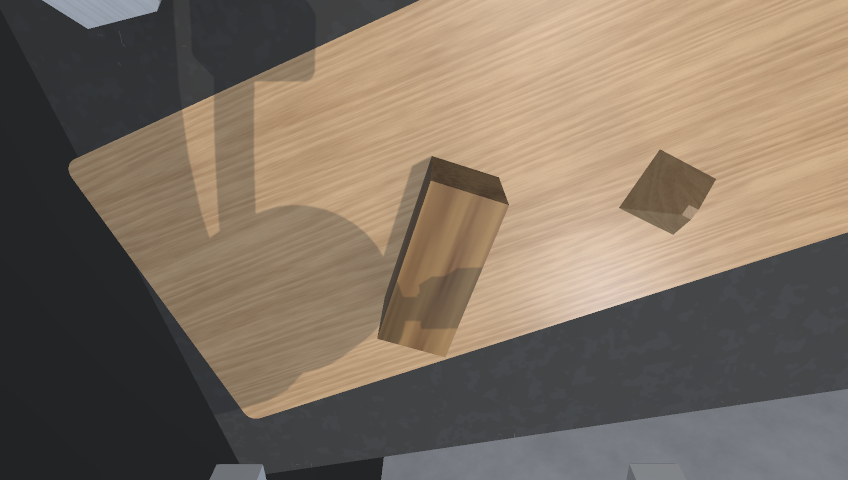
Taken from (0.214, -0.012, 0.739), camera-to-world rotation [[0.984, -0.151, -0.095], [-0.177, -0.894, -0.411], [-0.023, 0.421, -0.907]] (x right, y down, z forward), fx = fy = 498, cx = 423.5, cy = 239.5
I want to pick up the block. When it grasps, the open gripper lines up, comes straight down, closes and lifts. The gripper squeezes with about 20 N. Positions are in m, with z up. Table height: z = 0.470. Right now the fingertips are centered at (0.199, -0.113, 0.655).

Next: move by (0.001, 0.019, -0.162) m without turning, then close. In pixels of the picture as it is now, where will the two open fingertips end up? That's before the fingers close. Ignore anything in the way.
(355, 187) and (519, 184)

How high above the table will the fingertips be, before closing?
0.023 m

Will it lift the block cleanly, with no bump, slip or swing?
Yes.

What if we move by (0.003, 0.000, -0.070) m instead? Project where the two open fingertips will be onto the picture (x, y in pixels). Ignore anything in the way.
(334, 316) and (567, 313)
